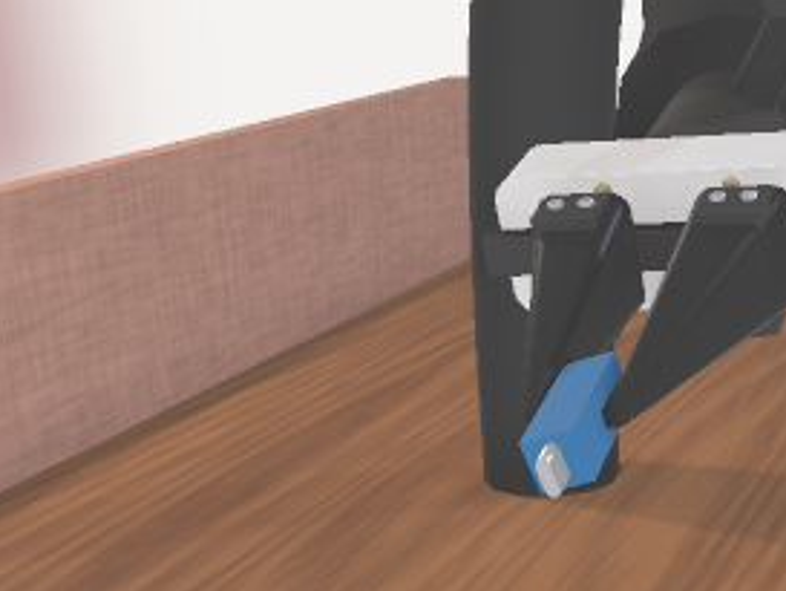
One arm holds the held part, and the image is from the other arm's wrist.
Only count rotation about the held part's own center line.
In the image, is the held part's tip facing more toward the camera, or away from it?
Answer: Toward
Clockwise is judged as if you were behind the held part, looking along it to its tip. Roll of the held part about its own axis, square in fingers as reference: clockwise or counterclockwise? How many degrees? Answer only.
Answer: Clockwise, 13 degrees
